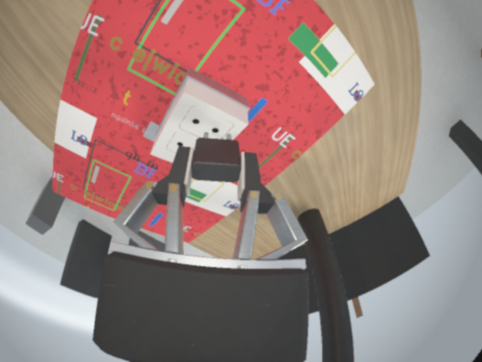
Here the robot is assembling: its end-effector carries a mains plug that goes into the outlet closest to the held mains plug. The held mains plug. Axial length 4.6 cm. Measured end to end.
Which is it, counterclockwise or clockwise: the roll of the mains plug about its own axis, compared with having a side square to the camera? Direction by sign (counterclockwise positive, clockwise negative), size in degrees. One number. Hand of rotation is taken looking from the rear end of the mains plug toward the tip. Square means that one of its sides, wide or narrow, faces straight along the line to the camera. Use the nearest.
-2
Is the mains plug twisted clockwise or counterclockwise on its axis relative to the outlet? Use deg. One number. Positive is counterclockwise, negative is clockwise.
28
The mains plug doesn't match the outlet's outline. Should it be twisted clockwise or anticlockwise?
clockwise
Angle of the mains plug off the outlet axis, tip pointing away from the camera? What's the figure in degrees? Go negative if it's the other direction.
12
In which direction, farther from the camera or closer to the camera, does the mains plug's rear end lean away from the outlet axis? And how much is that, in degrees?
closer, 12 degrees
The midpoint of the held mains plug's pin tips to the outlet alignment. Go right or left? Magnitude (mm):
left, 10.7 mm
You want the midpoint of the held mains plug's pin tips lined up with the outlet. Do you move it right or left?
left
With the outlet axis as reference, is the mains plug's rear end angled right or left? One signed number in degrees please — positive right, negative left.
1
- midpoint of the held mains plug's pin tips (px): (217, 134)
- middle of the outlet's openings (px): (205, 126)
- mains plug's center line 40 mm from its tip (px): (216, 167)
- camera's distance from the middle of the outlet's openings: 17.5 cm
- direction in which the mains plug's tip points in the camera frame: [0.03, -0.65, 0.76]
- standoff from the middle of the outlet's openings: 7.7 mm
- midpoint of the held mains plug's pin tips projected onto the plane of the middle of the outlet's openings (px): (218, 128)
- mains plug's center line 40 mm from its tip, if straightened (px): (214, 175)
